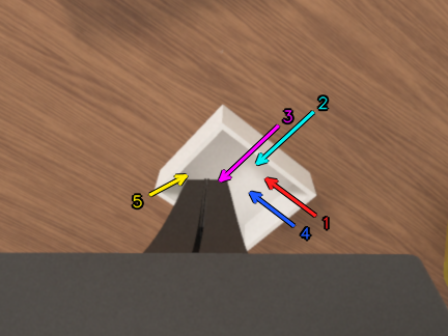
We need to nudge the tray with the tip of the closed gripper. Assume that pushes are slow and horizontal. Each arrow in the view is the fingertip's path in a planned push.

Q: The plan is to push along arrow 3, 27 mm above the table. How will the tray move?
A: It slides, and turns counterclockwise by about 25° (seen from above).
